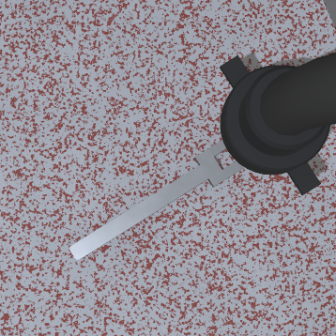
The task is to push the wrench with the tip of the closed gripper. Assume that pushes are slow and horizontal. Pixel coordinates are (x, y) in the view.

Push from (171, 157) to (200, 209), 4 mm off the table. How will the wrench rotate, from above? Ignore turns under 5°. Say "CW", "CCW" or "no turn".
CW
